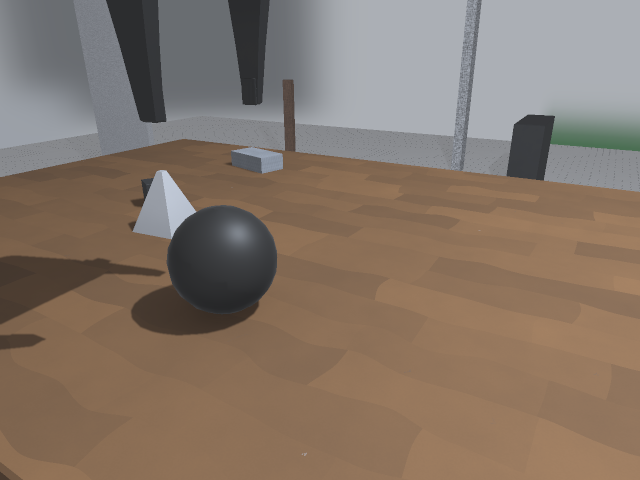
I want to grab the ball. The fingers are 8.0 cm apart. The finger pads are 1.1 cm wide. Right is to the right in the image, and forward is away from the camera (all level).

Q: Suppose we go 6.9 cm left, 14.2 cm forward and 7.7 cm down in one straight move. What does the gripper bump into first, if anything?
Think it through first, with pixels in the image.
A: Path of the gripper's tip: [209, 112] to [176, 179]
Height above the table: 12.9 cm to 5.2 cm
Nothing is in the way.
Answer: Nothing
